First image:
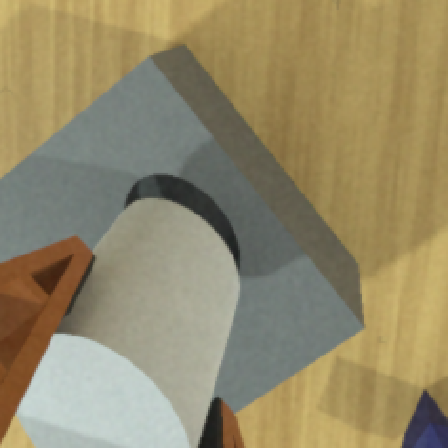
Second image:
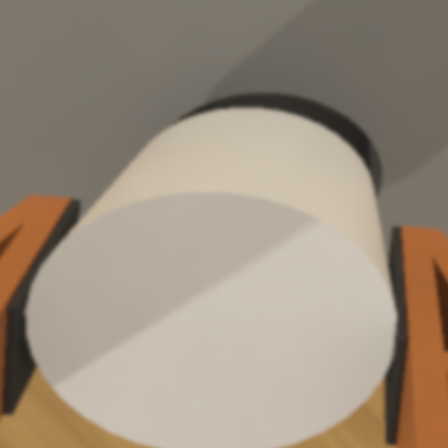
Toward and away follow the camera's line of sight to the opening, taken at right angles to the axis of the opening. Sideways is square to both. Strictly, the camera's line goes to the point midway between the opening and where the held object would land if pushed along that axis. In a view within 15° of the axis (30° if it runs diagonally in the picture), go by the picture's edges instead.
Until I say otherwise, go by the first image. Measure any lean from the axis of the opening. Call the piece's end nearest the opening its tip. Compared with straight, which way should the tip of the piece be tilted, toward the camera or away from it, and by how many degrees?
Away from the camera, 5°

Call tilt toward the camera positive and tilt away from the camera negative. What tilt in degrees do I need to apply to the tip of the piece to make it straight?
-5°

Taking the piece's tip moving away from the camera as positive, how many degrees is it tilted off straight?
-5°

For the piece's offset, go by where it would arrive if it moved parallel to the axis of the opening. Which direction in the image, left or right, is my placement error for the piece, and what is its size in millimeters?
Right, 2.2 mm

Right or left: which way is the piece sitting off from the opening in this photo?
right

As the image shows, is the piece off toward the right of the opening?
Yes

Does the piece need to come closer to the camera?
Yes.

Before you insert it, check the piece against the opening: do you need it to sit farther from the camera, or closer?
Closer
